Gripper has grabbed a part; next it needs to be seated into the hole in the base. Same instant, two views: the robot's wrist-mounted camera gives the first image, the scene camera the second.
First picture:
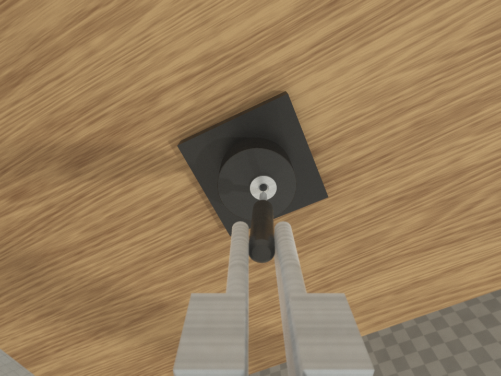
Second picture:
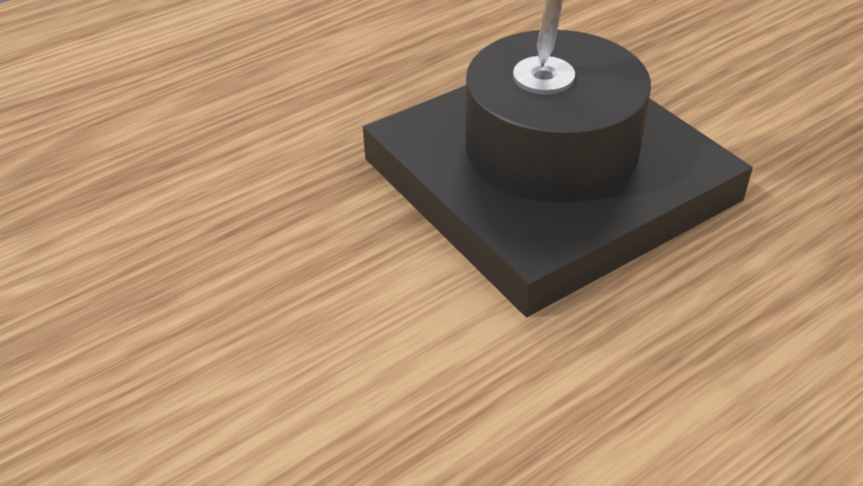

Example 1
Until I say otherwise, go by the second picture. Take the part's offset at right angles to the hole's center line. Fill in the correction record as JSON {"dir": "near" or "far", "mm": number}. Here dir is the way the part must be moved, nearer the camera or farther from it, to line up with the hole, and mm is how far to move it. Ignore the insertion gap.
{"dir": "near", "mm": 2.8}
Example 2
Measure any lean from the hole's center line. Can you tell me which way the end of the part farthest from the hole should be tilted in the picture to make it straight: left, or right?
Left
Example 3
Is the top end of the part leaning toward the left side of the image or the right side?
Right side
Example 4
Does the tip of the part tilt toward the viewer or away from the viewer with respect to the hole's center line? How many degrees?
Away, 5°
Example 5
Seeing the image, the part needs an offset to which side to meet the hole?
The right
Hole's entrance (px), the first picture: [263, 188]
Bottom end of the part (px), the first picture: [263, 191]
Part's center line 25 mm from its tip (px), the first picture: [263, 203]
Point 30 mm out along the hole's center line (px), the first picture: [265, 207]
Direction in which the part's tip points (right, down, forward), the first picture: [0.06, -0.32, 0.95]
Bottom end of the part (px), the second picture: [541, 67]
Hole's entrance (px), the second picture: [544, 72]
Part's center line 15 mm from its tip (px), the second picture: [548, 30]
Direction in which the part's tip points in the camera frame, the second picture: [-0.07, 0.65, 0.75]
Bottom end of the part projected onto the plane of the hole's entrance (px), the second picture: [541, 67]
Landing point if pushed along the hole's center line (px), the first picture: [263, 191]
